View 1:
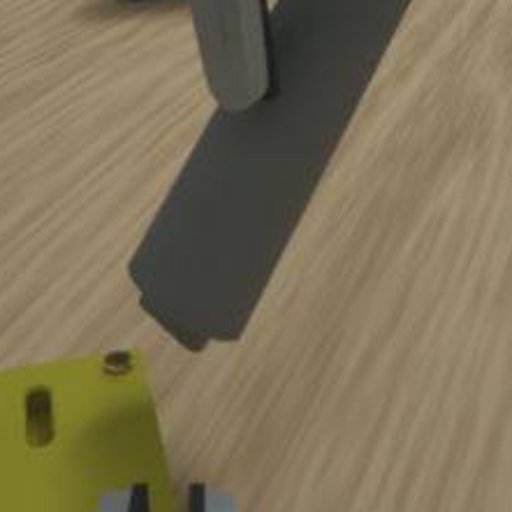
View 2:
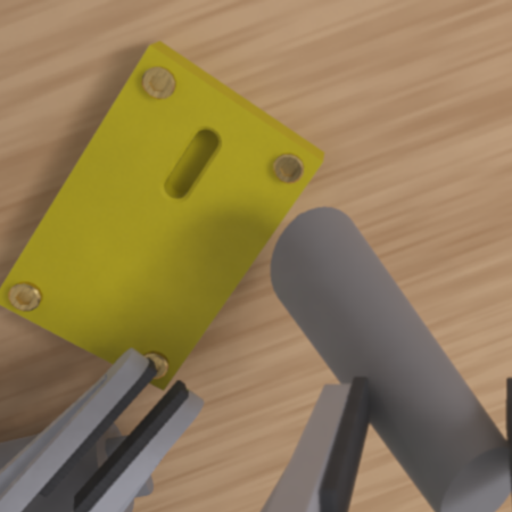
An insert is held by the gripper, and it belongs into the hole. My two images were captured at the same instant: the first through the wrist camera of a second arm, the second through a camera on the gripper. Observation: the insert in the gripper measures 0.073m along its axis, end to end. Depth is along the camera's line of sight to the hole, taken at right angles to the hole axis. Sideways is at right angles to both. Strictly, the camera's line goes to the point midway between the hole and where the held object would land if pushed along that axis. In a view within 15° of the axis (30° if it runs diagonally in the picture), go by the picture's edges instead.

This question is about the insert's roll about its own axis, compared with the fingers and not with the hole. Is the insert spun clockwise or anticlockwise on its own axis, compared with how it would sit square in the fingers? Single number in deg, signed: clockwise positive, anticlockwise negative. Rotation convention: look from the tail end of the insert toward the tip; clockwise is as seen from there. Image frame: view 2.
+7
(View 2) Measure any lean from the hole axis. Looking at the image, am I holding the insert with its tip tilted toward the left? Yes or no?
Yes
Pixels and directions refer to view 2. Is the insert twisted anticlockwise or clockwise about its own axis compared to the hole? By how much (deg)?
37 deg anticlockwise
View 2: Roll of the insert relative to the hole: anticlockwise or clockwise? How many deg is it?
37 deg anticlockwise
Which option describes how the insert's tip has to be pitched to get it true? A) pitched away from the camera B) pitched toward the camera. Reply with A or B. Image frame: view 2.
A
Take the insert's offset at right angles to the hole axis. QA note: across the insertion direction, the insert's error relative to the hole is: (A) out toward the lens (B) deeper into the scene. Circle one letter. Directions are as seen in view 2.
B
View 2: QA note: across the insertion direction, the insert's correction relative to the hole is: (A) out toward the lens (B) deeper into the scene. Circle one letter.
A
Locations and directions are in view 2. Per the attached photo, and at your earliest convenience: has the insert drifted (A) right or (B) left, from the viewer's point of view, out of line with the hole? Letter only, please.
A
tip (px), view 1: (169,326)
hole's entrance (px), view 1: (37,415)
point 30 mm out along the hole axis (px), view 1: (8,287)
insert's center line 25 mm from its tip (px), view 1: (227,218)
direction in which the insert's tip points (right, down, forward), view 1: [-0.45, 0.76, 0.47]
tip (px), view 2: (304,244)
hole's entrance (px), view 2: (190,165)
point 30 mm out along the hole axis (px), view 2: (161,201)
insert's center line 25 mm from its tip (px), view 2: (353,313)
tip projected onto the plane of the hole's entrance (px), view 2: (307,224)
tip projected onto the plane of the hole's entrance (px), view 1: (175,383)
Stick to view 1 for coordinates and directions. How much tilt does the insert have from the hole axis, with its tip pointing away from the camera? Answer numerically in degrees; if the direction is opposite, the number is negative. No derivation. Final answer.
0
